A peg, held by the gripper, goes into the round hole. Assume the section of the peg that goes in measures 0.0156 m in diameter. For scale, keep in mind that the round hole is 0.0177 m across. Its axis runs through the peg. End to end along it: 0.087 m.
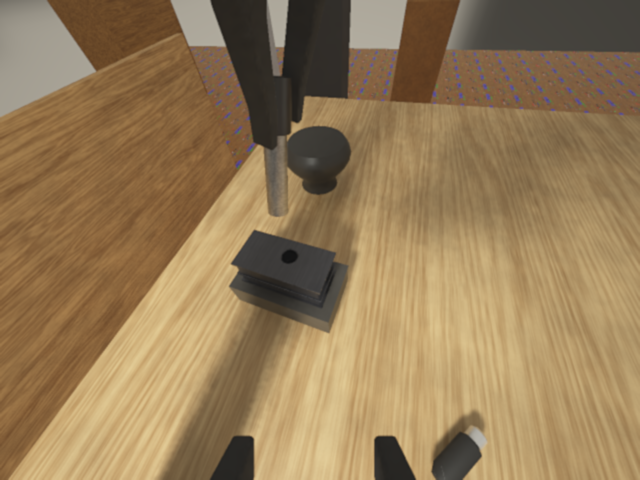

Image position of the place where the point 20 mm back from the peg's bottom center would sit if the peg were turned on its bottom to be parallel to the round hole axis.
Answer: [272, 192]
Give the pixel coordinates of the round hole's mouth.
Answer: [289, 255]
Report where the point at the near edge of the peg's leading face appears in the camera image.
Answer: [280, 216]
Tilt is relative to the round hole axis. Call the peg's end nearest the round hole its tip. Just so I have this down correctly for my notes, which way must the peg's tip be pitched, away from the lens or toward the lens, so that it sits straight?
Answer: Away
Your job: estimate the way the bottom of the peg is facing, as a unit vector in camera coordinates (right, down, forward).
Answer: [-0.06, 0.81, 0.58]
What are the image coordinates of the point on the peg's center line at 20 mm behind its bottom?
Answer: [277, 187]
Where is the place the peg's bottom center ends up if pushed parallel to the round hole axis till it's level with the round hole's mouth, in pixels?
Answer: [293, 264]
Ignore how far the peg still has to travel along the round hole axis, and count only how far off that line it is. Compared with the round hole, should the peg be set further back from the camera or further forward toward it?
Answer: Further back
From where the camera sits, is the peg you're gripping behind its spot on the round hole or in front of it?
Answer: In front
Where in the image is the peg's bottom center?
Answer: [278, 211]
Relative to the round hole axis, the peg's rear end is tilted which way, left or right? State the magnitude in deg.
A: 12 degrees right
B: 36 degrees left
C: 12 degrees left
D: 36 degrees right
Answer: A
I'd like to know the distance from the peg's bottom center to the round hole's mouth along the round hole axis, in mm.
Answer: 80 mm
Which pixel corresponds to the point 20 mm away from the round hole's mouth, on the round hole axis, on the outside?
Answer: [286, 245]
